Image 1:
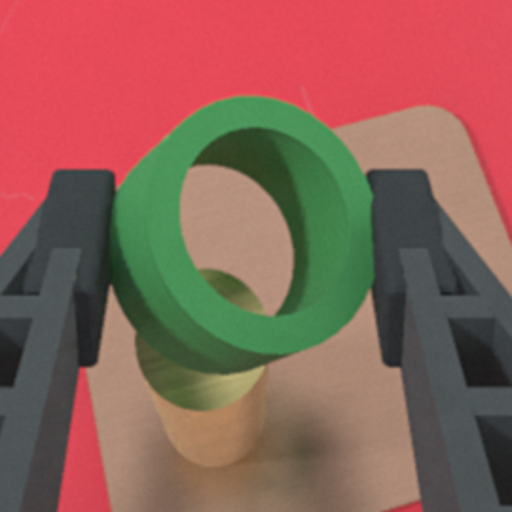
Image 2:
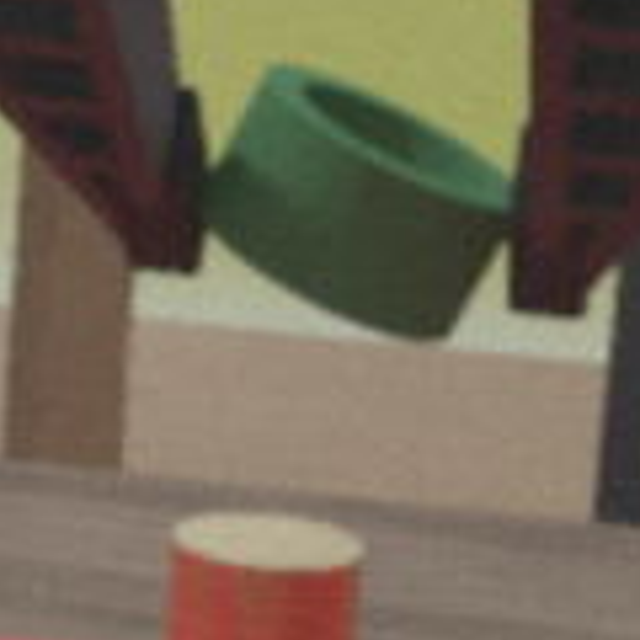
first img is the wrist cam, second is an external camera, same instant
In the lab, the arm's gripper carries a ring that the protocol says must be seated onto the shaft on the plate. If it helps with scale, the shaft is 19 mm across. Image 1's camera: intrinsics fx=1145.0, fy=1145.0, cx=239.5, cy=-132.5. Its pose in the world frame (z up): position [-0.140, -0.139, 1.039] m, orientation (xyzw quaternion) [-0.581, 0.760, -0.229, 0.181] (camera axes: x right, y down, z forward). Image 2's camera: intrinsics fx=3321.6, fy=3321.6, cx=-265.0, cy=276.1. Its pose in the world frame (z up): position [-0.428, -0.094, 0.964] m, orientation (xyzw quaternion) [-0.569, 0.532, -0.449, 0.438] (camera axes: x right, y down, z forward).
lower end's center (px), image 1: [216, 249]
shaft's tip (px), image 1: [202, 337]
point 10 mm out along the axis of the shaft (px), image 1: [199, 321]
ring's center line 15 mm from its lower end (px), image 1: [265, 218]
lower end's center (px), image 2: [322, 269]
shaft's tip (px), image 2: [268, 540]
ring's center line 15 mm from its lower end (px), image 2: [393, 140]
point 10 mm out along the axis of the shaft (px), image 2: [275, 445]
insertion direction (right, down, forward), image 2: [-0.04, 0.98, 0.21]
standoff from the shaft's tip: 27.5 mm
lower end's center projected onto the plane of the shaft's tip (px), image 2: [299, 532]
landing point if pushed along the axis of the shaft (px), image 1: [221, 303]
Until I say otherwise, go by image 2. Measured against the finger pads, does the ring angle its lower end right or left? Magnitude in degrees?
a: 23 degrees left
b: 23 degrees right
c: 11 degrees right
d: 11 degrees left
a
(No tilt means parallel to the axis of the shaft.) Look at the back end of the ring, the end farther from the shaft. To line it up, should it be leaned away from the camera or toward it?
Away
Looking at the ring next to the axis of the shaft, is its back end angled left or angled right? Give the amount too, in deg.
right, 23 degrees
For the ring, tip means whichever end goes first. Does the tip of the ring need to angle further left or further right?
Further right
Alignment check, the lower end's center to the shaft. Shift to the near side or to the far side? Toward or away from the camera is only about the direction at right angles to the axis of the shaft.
near side
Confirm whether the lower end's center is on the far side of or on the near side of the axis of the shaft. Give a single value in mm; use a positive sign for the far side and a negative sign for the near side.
4.2
